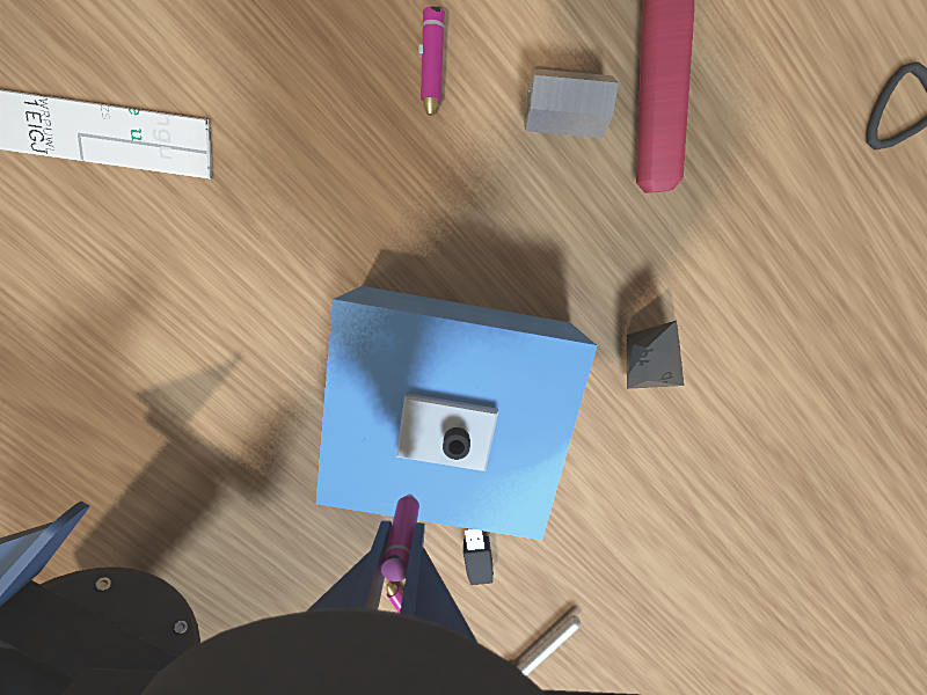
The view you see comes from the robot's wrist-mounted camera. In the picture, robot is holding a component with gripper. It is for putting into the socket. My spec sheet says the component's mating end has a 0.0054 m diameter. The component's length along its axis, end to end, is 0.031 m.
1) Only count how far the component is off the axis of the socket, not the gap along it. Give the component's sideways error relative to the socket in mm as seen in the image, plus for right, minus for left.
-13.0 mm
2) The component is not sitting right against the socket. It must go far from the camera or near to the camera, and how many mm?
Near to the camera, by 18.5 mm.
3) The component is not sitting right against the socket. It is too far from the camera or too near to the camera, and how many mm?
Too far from the camera, by 18.5 mm.
